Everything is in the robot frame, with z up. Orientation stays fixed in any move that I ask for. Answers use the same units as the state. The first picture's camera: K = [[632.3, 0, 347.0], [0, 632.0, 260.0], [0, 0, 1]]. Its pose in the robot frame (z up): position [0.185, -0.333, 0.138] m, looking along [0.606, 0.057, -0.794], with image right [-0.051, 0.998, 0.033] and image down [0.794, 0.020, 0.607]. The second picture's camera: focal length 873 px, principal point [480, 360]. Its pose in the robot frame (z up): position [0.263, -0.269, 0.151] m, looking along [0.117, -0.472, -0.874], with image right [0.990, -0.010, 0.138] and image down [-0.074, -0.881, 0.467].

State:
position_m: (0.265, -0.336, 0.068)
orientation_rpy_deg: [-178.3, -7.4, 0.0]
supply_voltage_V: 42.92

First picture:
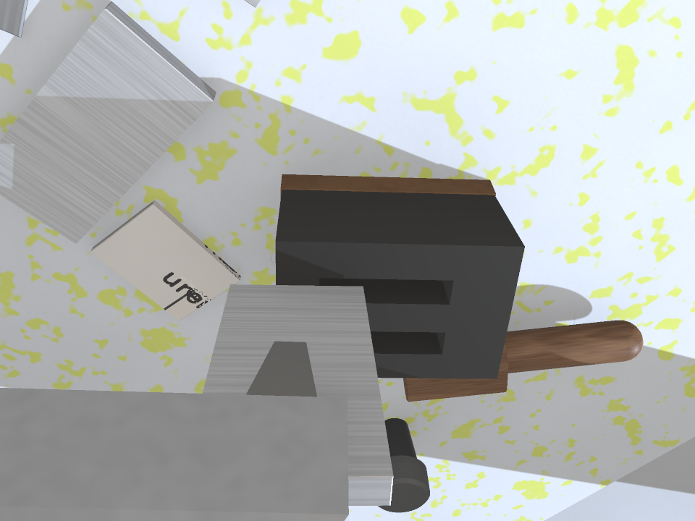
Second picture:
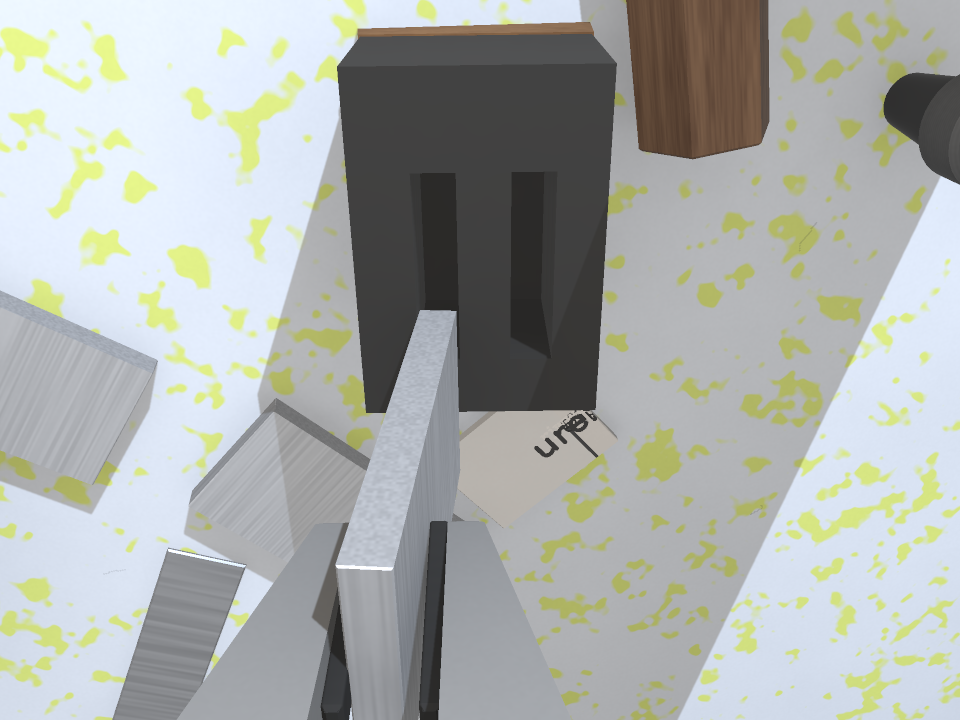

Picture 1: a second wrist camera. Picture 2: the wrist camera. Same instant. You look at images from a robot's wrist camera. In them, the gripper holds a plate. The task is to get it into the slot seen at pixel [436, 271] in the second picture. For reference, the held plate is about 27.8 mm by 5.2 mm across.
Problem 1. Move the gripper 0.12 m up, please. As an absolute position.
(0.265, -0.336, 0.188)
